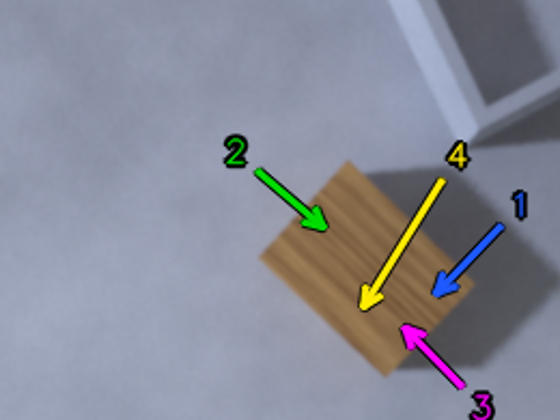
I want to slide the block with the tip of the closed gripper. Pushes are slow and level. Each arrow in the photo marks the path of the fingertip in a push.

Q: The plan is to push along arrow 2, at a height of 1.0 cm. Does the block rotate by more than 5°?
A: No
